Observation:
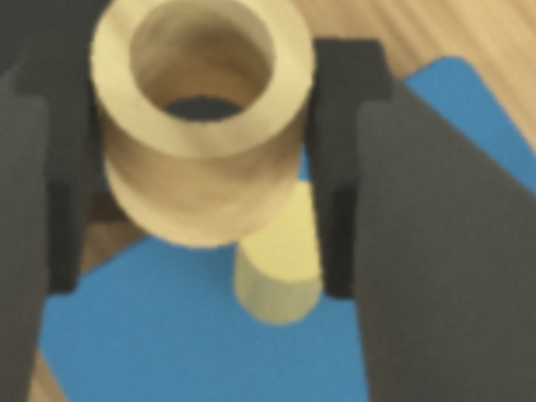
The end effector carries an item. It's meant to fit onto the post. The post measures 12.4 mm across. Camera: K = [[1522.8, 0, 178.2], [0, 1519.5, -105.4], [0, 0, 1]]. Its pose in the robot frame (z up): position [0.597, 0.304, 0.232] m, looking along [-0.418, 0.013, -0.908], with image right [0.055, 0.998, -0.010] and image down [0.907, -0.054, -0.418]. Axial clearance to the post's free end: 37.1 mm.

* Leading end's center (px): (202, 153)
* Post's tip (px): (290, 229)
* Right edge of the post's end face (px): (341, 229)
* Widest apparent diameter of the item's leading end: 195 px
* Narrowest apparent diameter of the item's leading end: 180 px
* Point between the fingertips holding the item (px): (202, 85)
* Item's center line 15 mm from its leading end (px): (202, 87)
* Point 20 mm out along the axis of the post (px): (300, 190)
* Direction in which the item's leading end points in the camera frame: [0.02, 0.55, 0.84]
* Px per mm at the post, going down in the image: 8.2
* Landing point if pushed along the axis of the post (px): (201, 233)
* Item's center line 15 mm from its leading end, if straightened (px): (203, 110)
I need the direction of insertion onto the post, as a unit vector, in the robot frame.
[0.00, 0.00, -1.00]
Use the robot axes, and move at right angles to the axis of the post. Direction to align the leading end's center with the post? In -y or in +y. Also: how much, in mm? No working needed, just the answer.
+y, 10.8 mm
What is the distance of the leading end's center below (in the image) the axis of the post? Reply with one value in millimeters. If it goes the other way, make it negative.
0.5
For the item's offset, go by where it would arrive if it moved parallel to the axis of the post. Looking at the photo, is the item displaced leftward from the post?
Yes
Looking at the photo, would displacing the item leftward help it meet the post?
No
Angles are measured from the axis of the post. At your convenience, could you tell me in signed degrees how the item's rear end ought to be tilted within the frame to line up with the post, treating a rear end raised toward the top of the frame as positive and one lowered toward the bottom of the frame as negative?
-9°
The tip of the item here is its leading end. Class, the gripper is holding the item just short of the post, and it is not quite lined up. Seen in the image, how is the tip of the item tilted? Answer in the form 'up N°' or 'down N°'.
down 9°
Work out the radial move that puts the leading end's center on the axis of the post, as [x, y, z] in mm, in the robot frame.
[0.1, 10.8, 0.0]
